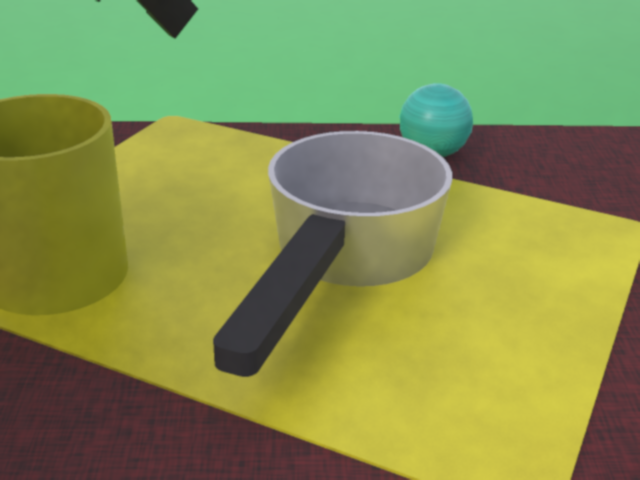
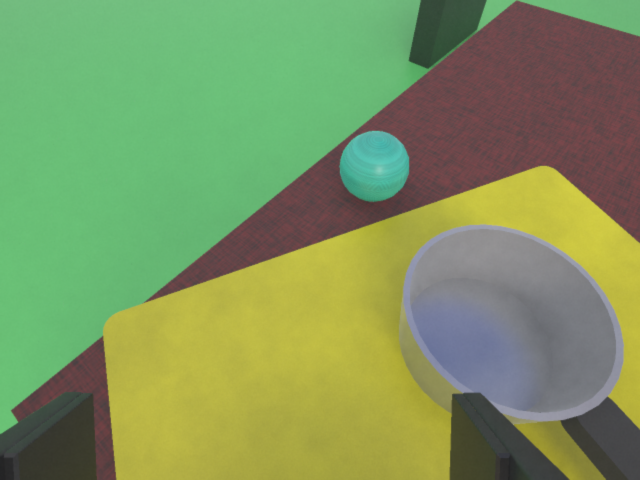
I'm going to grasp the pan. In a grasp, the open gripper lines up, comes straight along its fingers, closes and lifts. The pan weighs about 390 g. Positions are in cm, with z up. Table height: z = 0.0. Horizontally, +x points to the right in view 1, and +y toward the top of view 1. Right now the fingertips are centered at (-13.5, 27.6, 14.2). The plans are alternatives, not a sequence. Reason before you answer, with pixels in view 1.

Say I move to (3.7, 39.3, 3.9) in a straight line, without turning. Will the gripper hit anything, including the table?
Path of the gripper's tip: (143, 4) to (404, 95)
Height above the table: 14.2 cm to 3.9 cm
After 21.6 cm, a finger hits the ball at (432, 101).
Answer: Yes

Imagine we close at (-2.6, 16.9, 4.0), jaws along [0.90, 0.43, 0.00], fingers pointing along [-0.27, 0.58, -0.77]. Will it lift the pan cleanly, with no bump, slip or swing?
Open fingertips: (256, 265) and (385, 234)
Their height above the table: 4.0 cm
Way in: a finger hits the pan at (263, 274).
Answer: No

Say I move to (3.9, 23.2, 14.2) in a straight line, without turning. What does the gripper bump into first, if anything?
Path of the gripper's tip: (143, 4) to (444, 33)
Height above the table: 14.2 cm to 14.2 cm
Nothing is in the way.
Answer: Nothing

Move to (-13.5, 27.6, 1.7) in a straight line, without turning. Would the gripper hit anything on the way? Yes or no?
Path of the gripper's tip: (143, 4) to (160, 190)
Height above the table: 14.2 cm to 1.7 cm
After 9.1 cm, a finger hits the mug at (110, 122).
Answer: Yes

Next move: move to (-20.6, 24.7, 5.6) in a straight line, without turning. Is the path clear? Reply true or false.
Path of the gripper's tip: (143, 4) to (31, 154)
Height above the table: 14.2 cm to 5.6 cm
After 5.6 cm, a finger hits the mug at (104, 109).
Answer: false
